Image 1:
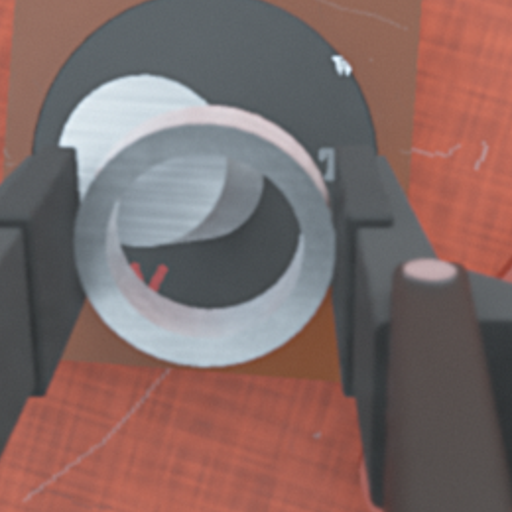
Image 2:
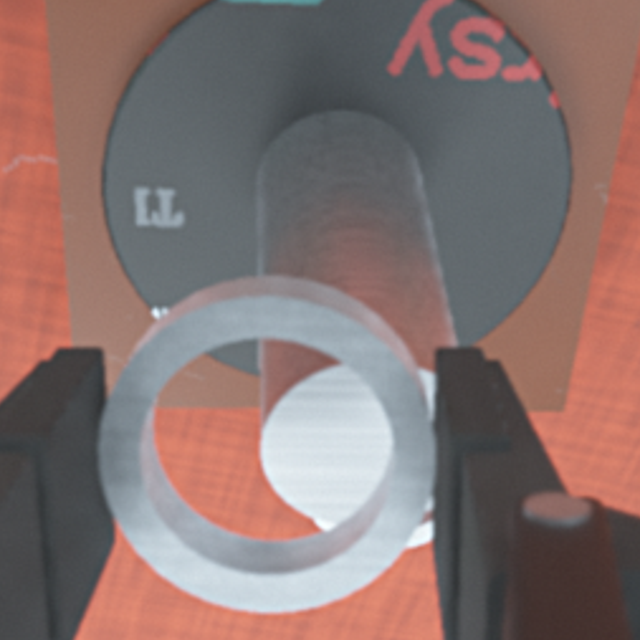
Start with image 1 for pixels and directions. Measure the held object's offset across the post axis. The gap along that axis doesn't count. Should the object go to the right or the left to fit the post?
It should go to the left.
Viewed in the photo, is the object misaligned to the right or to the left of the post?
Right
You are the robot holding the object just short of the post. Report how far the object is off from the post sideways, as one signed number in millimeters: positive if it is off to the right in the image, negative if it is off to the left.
+10.8 mm
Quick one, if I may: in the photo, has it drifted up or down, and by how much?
Down, 9.3 mm
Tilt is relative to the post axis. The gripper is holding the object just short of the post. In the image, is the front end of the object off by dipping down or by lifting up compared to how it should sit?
up
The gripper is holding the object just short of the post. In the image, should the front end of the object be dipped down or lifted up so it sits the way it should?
down
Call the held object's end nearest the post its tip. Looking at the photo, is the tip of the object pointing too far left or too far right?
It's pointing too far left.
